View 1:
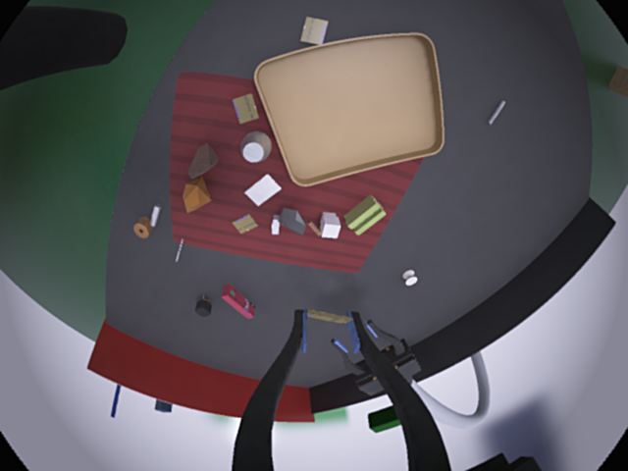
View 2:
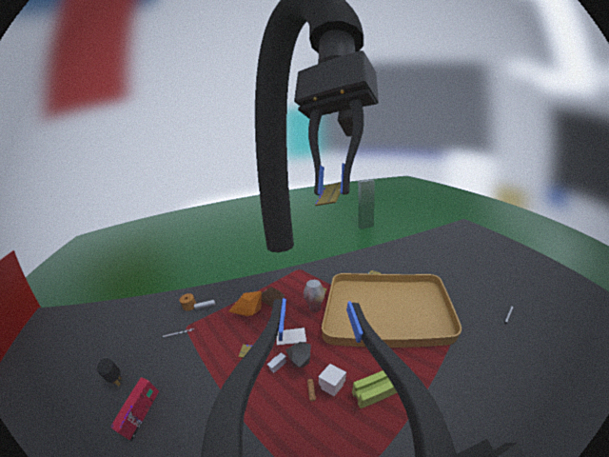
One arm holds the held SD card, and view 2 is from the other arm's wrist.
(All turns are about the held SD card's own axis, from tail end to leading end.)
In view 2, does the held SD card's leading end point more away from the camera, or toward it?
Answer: Toward
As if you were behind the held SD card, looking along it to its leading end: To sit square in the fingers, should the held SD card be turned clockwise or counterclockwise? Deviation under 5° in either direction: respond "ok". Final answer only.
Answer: Counterclockwise
